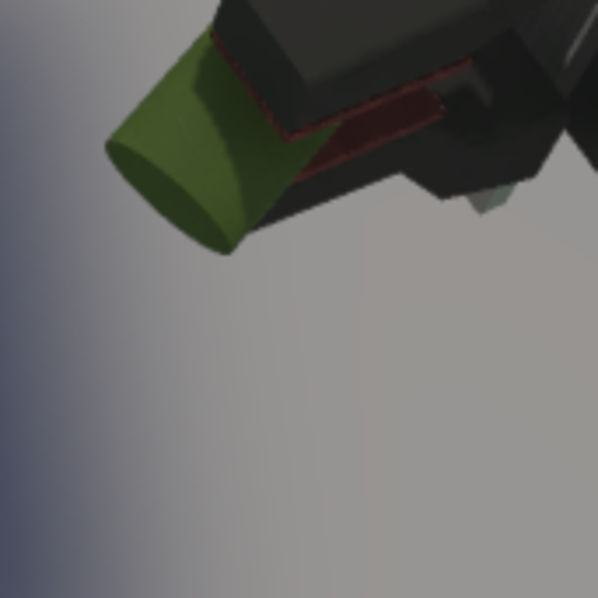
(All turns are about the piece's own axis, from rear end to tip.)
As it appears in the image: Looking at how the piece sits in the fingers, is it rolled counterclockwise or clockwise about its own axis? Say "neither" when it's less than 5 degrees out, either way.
clockwise

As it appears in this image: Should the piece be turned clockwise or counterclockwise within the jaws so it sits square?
counterclockwise

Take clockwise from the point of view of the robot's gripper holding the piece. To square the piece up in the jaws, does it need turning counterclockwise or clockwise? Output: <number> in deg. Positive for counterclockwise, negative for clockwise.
-11
